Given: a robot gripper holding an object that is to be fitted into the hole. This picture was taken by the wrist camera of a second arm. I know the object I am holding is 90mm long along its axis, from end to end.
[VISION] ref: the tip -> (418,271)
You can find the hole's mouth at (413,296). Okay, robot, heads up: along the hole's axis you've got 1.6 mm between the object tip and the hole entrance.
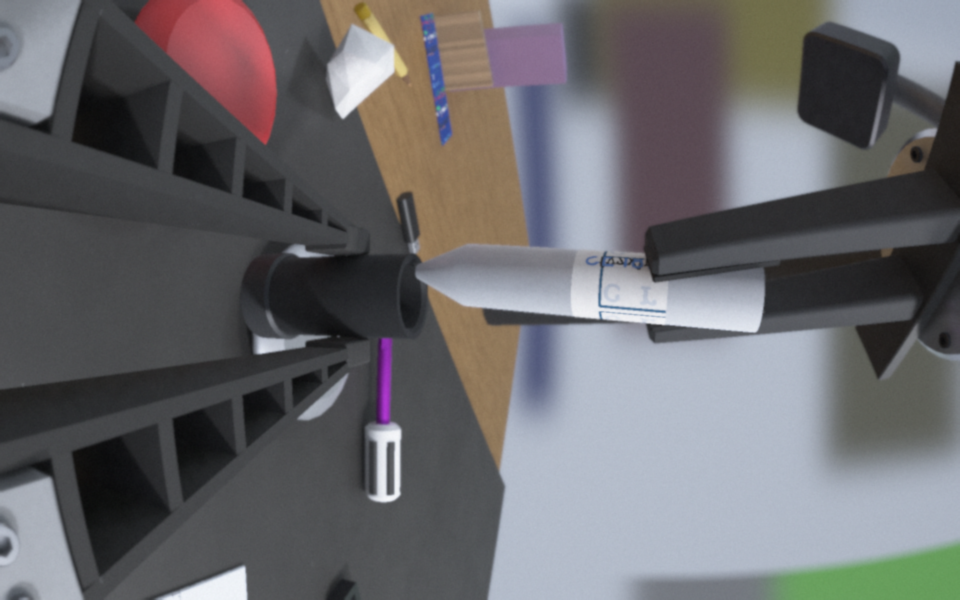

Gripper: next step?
Swing the object's back end 4 degrees toward the top of the picture and 8 degrees away from the viewer, pivoting on its tip. Shift the object 0.0069 m toward the bottom of the picture. Then guide it straight in.

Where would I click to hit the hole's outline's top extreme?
(413,262)

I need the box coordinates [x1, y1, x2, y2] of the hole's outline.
[401, 262, 425, 329]

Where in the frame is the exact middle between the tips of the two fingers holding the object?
(647,289)

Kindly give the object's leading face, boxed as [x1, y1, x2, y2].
[415, 264, 422, 278]

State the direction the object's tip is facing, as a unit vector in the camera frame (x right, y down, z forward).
[-0.93, -0.08, 0.36]

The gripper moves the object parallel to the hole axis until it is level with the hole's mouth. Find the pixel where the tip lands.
(413,271)

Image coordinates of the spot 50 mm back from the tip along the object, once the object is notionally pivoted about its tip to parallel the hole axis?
(600,269)
